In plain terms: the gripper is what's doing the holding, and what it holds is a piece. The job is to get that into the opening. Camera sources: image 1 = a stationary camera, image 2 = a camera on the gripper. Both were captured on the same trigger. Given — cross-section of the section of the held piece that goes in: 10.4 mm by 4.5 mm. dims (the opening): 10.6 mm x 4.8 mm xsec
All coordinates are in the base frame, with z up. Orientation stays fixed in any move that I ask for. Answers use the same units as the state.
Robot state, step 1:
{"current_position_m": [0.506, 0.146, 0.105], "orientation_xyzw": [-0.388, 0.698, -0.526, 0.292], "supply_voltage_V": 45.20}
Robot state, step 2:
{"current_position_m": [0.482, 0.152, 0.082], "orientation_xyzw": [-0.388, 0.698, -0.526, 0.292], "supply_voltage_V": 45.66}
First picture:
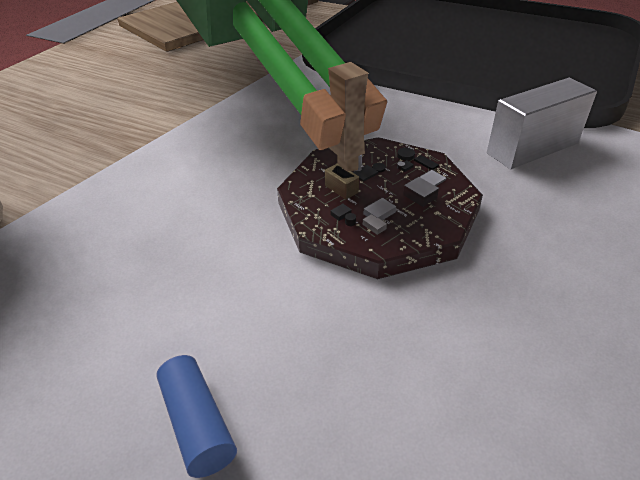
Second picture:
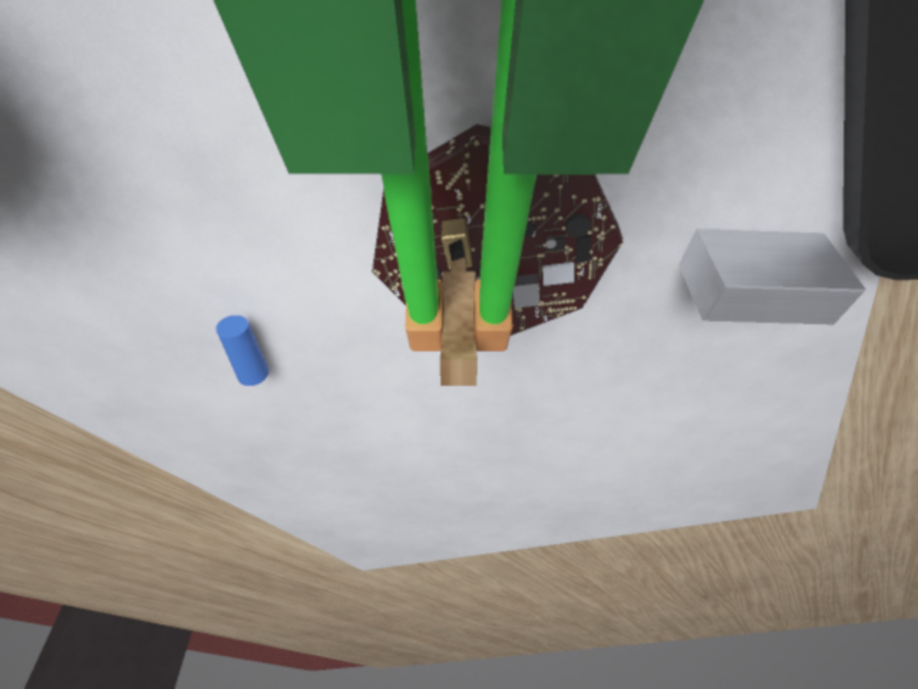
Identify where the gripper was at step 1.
[0.506, 0.146, 0.105]
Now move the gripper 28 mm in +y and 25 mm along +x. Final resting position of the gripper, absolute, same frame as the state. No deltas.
[0.507, 0.180, 0.082]
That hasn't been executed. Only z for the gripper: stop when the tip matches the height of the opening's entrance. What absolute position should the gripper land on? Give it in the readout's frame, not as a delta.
[0.482, 0.152, 0.077]
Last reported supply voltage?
45.66 V
